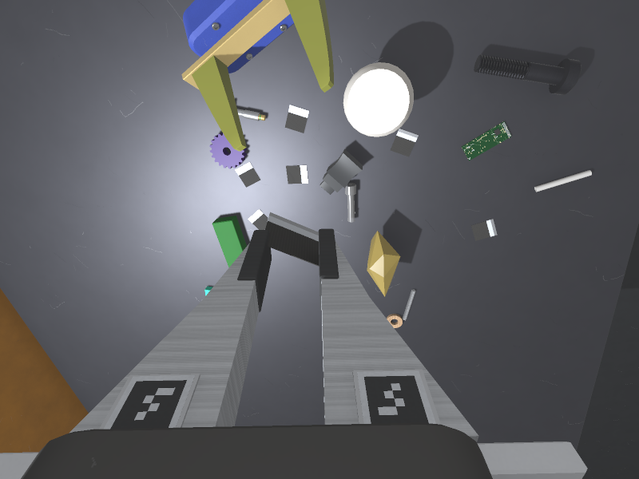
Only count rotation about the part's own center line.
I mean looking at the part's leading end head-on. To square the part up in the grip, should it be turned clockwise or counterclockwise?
Clockwise
